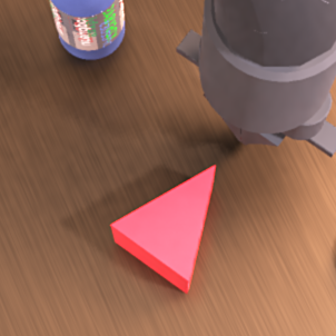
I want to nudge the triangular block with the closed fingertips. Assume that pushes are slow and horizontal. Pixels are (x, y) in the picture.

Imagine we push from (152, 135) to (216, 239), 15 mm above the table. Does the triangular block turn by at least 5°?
Yes
